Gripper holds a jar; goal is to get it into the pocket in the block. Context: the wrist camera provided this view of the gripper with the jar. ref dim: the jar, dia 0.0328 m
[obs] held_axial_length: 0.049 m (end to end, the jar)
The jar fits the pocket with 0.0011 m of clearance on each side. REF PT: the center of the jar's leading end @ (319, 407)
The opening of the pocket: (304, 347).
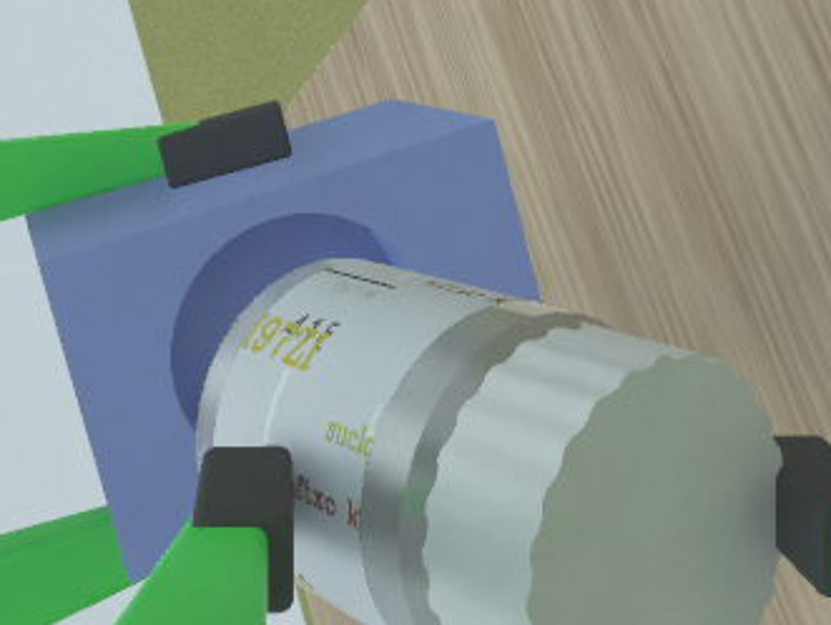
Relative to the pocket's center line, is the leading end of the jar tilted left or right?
Left
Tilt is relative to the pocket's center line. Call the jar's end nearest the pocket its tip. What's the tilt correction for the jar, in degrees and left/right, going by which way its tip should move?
21° right
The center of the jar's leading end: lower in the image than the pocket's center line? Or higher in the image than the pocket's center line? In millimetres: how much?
Higher, 1 mm
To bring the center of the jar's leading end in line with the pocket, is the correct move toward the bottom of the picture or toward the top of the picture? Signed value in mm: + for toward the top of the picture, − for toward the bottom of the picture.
-1
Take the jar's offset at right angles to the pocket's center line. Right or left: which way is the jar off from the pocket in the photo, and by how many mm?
Left, 6 mm
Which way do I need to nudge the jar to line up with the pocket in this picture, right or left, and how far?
Right, 6 mm
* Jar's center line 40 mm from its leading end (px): (589, 517)
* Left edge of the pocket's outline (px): (170, 356)
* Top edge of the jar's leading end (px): (319, 274)
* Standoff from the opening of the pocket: 31 mm
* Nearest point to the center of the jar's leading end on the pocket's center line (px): (370, 412)
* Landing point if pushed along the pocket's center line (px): (261, 342)
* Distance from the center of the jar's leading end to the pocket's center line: 6 mm
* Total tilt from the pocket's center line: 21 degrees
